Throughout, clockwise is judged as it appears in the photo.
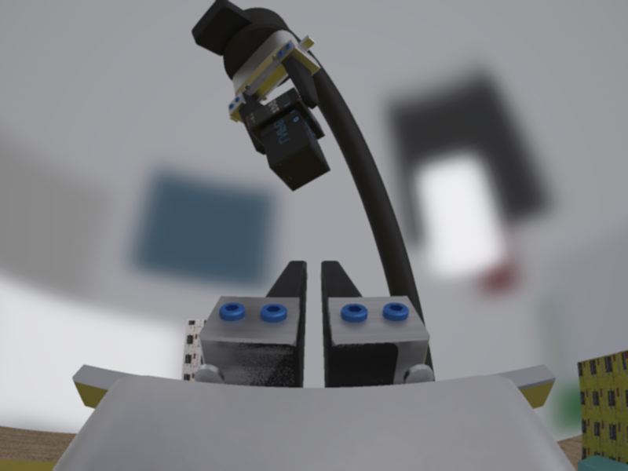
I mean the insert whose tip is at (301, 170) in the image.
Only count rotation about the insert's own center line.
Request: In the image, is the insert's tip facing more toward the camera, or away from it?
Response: toward
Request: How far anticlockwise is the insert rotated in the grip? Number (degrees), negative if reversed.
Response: -16
